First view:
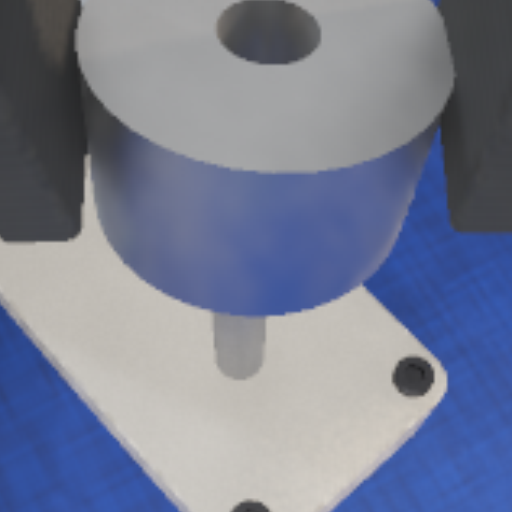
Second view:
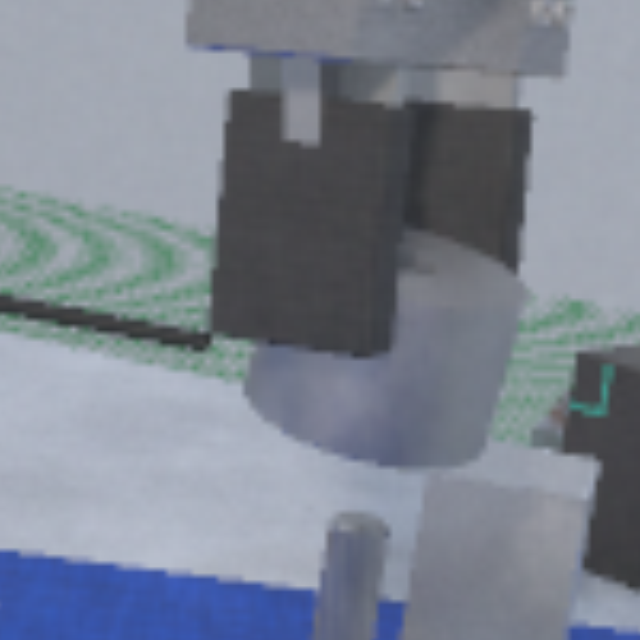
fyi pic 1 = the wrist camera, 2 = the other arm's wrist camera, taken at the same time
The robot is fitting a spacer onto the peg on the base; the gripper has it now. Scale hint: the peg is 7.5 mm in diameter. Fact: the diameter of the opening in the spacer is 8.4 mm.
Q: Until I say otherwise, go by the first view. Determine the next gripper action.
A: Swing the spacer's rear end 4° left and 8° toward the camera, pivoting on its bottom. Move the spacer 1.2 mm left and 1.2 mm away from the camera. Then guide it straight on.
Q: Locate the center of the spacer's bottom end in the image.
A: [250, 185]
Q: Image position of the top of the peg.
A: [238, 234]
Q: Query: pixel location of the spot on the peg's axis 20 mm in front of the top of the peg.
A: [237, 135]
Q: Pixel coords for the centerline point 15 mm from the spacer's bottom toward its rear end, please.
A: [263, 76]
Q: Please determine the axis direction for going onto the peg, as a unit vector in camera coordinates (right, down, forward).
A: [-0.02, 0.28, 0.96]
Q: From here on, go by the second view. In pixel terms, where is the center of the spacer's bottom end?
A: [363, 416]
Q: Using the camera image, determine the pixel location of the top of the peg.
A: [360, 518]
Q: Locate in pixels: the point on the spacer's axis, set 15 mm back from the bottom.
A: [394, 301]
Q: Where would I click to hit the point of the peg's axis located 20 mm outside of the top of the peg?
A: [385, 360]
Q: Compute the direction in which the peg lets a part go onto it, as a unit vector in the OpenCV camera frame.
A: [-0.15, 0.98, 0.11]
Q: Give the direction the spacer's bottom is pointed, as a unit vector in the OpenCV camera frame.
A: [-0.25, 0.94, 0.22]
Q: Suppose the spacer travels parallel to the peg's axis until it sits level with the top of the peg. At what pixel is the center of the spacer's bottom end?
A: [348, 518]
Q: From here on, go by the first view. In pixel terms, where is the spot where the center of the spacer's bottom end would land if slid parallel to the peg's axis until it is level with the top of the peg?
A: [249, 244]
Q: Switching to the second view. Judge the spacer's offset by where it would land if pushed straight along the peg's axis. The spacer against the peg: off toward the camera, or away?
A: toward the camera
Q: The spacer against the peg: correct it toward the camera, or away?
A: away
